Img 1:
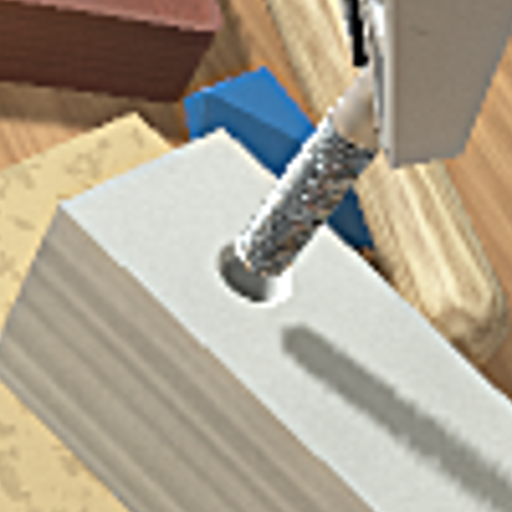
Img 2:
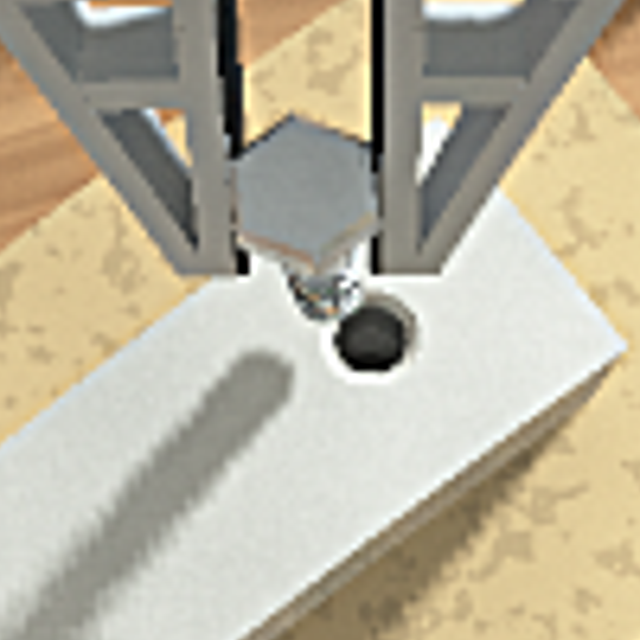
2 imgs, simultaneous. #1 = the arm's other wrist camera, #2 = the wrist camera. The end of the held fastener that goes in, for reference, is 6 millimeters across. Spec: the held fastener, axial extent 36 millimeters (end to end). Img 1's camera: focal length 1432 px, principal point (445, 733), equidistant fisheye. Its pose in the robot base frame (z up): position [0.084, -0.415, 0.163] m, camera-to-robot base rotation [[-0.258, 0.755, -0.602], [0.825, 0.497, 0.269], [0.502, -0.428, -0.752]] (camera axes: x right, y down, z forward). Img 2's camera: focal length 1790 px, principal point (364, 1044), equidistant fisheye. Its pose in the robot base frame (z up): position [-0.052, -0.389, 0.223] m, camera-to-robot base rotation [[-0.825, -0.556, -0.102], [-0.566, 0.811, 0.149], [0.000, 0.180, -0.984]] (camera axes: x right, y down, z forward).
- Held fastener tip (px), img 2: (327, 290)
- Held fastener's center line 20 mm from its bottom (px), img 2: (315, 239)
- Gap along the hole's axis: 0.6 cm
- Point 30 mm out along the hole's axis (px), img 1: (392, 64)

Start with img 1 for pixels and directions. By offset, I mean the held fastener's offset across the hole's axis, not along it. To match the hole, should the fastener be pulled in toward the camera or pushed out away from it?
Pushed out

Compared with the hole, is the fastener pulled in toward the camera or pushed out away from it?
Pulled in
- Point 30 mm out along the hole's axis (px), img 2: (372, 250)
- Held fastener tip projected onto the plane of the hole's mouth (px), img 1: (236, 295)
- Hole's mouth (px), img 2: (370, 337)
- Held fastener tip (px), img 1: (261, 255)
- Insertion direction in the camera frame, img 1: [-0.50, 0.43, 0.75]
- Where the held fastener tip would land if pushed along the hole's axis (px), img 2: (329, 306)
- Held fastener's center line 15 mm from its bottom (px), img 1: (337, 155)
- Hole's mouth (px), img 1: (254, 272)
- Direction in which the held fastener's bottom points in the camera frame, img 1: [-0.55, 0.40, 0.73]
